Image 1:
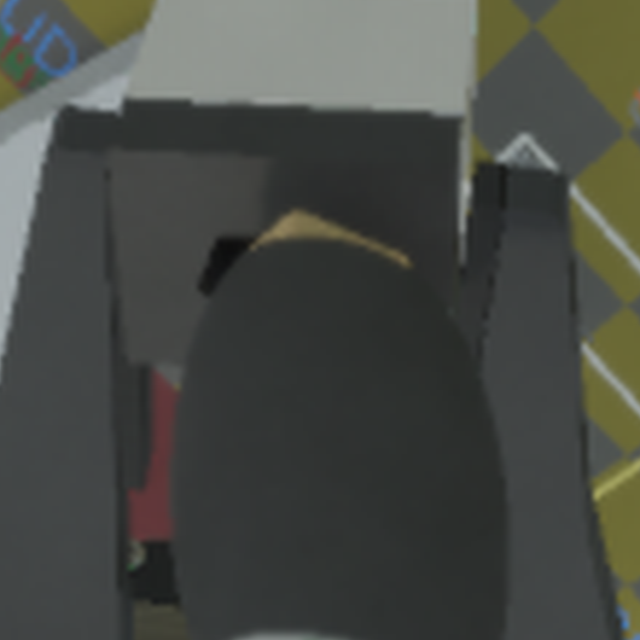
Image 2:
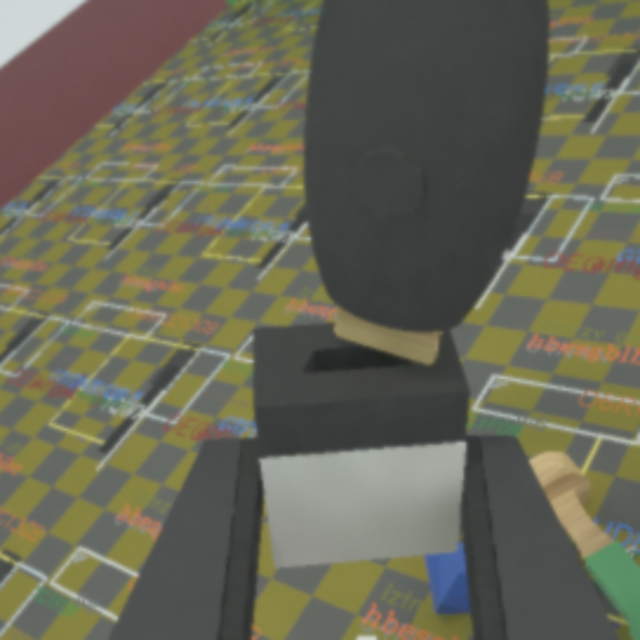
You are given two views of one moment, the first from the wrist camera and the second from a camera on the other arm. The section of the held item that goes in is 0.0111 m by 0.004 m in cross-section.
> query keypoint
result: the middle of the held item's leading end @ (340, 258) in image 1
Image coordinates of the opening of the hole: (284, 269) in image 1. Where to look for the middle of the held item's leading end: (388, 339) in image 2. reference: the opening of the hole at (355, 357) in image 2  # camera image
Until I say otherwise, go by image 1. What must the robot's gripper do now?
Tilt the held item's rear end 7 deg to the left and 6 deg toward the viewer, pivoting on its tip. Twist it 26 deg anticlockwise, as seen from its rear end. Shift the held item 3.3 mm to the left and 2.1 mm away from the viewer. Then push it straight in.
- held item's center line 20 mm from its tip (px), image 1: (342, 480)
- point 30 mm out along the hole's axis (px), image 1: (224, 560)
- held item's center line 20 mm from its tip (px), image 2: (413, 164)
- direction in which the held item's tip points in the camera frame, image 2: [-0.09, 0.68, 0.73]
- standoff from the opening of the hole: 1.0 mm
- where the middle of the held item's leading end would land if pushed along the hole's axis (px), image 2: (388, 347)
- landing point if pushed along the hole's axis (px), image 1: (342, 250)

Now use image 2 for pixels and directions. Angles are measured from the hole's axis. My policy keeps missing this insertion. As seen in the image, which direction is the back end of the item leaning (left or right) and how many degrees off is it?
Right, 6 degrees
